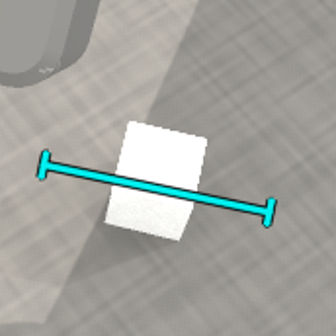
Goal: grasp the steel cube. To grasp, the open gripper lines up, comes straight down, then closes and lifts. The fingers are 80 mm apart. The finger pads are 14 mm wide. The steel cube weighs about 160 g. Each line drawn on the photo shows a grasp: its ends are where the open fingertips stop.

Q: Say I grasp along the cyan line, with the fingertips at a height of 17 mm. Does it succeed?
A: Yes.
